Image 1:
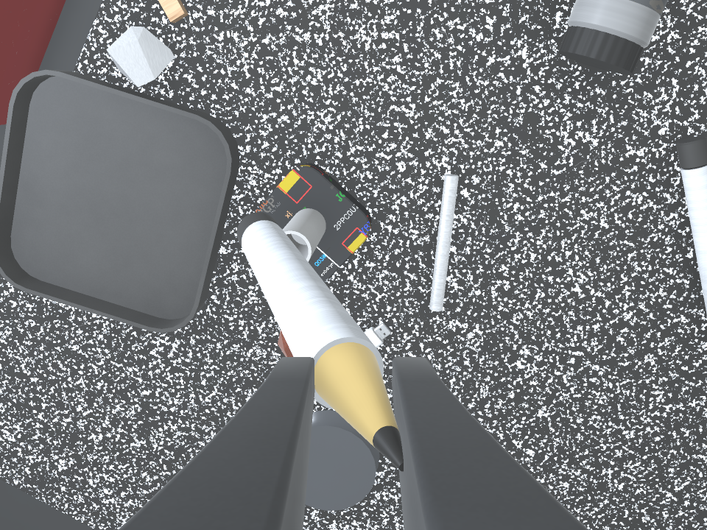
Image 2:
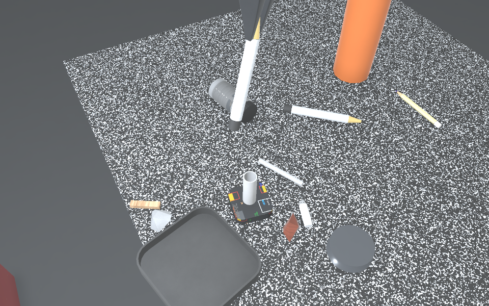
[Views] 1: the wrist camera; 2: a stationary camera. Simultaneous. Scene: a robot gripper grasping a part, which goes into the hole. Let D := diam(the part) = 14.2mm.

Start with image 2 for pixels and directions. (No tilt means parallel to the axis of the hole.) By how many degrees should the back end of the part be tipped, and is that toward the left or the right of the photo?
11.0°, toward the left.

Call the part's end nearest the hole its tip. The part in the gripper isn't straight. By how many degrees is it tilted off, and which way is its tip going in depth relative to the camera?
18.1°, tip toward the camera

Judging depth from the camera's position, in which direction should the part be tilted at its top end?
Toward the camera's position

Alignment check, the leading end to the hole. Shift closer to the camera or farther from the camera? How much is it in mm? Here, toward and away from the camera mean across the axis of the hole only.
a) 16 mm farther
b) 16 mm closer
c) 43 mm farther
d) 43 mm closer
b

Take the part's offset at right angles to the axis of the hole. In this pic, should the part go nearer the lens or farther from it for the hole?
Nearer
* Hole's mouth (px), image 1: (291, 250)
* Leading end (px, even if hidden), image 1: (257, 232)
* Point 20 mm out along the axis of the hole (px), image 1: (283, 262)
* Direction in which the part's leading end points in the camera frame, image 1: [-0.28, -0.27, 0.92]
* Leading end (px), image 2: (233, 128)
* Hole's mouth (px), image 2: (250, 176)
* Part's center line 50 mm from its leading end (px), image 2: (241, 90)
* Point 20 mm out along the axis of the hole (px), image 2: (250, 167)
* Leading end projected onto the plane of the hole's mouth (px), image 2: (234, 167)
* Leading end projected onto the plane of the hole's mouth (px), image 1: (295, 194)

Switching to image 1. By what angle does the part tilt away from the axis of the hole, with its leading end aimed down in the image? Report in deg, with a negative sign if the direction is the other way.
-0.5
